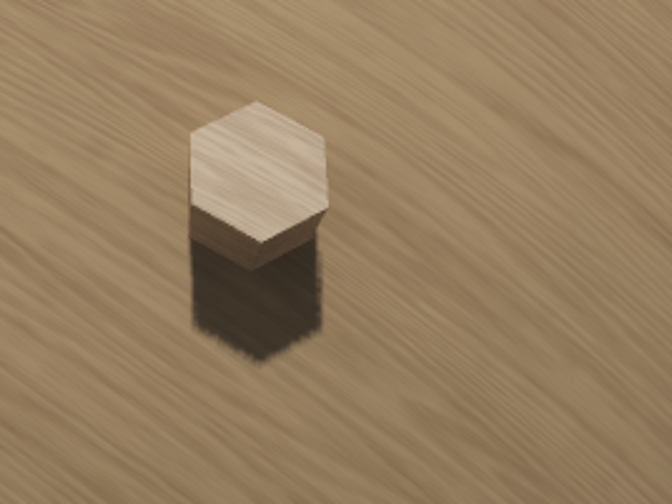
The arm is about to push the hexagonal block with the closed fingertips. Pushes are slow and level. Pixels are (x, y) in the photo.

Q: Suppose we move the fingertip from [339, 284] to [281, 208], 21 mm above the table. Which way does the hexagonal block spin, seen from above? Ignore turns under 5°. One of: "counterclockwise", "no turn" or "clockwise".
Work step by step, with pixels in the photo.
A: In the photo, it goes mostly up.
The center of mass is at [254, 188]. Projected to the push's height, it's at [256, 180].
The push's line passes through the center of mass.
Pushing up, through the center of mass, slides it with almost no turn.
Answer: no turn
